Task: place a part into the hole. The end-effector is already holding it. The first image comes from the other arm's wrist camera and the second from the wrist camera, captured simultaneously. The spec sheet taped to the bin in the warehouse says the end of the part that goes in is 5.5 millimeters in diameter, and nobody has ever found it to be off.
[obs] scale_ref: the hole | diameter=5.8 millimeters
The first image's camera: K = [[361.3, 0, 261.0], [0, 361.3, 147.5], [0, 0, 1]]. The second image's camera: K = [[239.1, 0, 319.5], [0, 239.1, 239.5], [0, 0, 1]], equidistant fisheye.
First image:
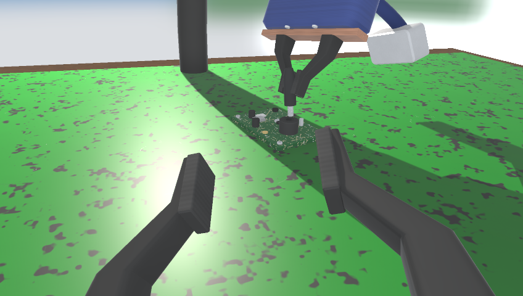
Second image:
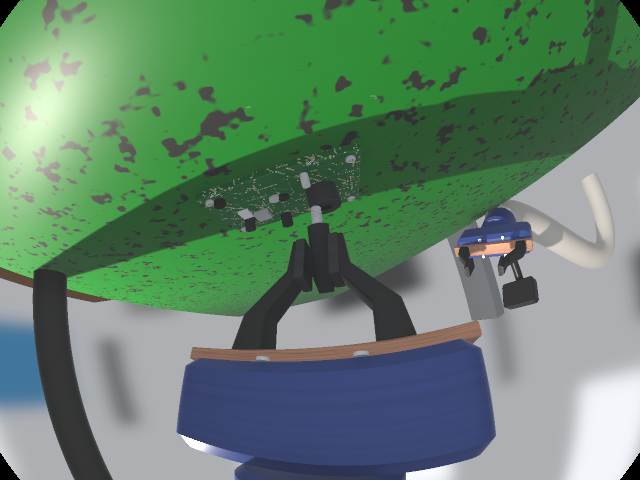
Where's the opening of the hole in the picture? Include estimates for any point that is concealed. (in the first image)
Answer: (289, 119)
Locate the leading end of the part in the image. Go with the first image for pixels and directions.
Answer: (290, 116)
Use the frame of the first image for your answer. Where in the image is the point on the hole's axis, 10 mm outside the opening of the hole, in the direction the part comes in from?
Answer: (289, 109)
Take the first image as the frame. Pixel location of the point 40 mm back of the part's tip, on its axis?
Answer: (289, 73)
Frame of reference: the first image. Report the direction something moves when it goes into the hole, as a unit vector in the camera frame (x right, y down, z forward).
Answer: [-0.02, 0.90, 0.43]
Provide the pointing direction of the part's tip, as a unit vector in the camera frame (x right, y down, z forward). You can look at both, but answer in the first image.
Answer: [0.06, 0.93, 0.35]
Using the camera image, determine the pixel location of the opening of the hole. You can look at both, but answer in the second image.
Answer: (326, 207)
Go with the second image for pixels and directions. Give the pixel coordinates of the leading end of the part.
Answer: (315, 206)
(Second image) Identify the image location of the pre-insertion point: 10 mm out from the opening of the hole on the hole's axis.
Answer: (330, 224)
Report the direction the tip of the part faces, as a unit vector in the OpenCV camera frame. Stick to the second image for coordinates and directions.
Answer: [-0.13, -0.96, 0.25]
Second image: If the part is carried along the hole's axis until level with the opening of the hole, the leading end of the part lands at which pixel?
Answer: (315, 206)
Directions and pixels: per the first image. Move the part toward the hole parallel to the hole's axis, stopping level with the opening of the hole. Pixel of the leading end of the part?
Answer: (290, 116)
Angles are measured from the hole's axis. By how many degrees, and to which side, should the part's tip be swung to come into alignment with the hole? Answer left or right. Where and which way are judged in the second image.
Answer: 7 degrees, left
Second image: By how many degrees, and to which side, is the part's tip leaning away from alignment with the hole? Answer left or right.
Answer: 7 degrees, right
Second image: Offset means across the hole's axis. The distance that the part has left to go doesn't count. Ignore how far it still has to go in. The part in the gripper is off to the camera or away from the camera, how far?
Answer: To the camera, 5.8 mm.
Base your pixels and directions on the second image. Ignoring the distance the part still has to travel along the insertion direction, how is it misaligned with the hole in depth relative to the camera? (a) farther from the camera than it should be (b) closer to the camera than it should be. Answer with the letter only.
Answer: b
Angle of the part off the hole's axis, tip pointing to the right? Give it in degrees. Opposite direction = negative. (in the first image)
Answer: 5
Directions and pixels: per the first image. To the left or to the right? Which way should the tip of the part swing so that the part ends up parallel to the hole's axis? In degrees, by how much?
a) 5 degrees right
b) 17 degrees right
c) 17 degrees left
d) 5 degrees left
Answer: d
